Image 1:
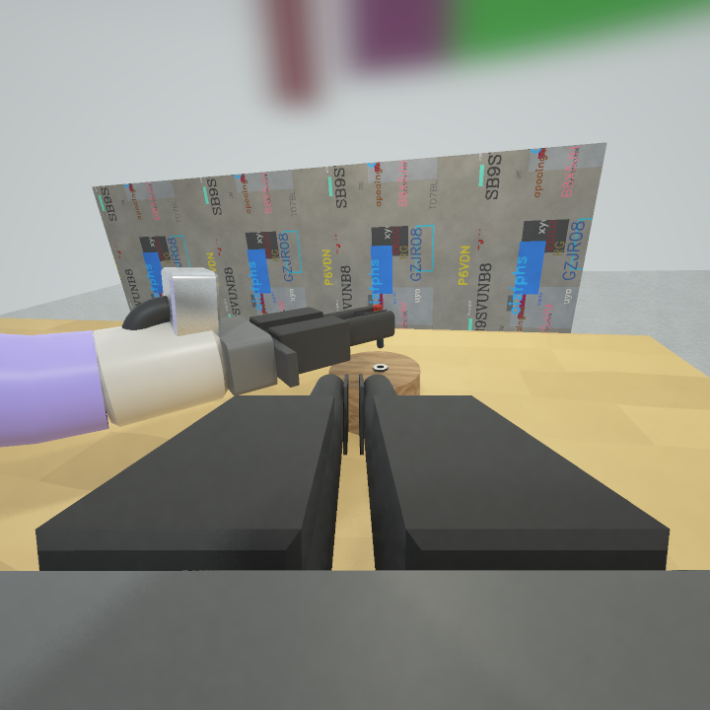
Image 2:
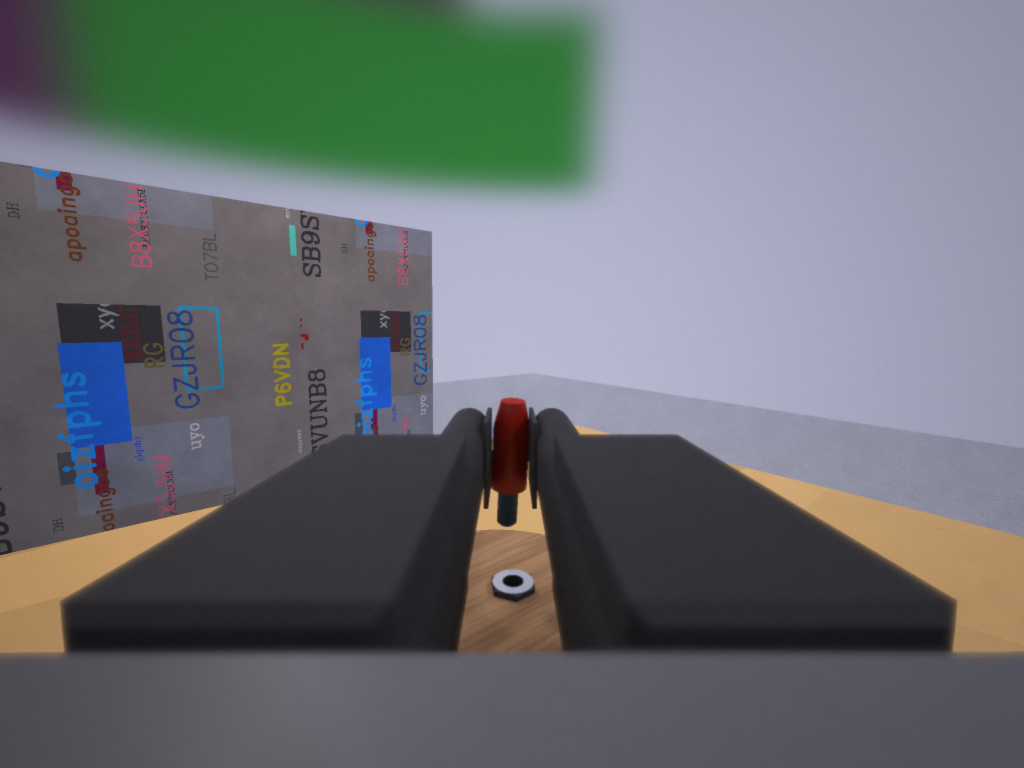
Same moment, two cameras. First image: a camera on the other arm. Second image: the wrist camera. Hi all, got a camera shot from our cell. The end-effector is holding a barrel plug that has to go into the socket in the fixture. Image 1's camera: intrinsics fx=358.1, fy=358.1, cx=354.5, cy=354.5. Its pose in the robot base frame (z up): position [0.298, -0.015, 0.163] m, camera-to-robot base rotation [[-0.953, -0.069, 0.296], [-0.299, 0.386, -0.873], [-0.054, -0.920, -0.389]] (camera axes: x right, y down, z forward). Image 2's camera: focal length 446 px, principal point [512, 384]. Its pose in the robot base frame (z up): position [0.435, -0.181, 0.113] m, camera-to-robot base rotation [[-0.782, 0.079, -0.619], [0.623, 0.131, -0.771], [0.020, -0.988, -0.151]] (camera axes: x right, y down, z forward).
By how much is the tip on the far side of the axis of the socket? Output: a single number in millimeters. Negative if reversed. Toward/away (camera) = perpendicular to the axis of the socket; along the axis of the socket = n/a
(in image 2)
2.3

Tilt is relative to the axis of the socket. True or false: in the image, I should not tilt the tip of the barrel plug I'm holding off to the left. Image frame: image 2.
True

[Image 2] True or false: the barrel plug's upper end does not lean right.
false

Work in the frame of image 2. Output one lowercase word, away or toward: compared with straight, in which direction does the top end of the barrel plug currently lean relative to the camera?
toward

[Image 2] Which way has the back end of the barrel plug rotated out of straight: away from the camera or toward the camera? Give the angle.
Toward the camera, 4°
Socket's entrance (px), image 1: [380, 366]
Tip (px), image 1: [380, 347]
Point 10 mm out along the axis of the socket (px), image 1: [379, 355]
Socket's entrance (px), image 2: [513, 581]
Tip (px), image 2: [506, 523]
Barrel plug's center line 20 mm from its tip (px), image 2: [510, 454]
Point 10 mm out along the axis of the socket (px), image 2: [513, 546]
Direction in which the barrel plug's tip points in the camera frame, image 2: [-0.05, 0.97, 0.22]
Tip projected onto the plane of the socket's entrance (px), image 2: [505, 575]
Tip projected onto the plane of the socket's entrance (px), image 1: [381, 365]

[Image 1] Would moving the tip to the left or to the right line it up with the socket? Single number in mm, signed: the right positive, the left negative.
-0.6

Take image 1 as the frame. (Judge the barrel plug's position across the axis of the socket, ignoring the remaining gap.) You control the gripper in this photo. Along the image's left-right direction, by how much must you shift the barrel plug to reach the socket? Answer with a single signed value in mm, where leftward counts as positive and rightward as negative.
+0.6 mm

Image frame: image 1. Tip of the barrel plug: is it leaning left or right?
Right.

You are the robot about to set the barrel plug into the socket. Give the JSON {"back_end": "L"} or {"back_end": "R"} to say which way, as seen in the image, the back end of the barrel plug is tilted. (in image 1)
{"back_end": "L"}
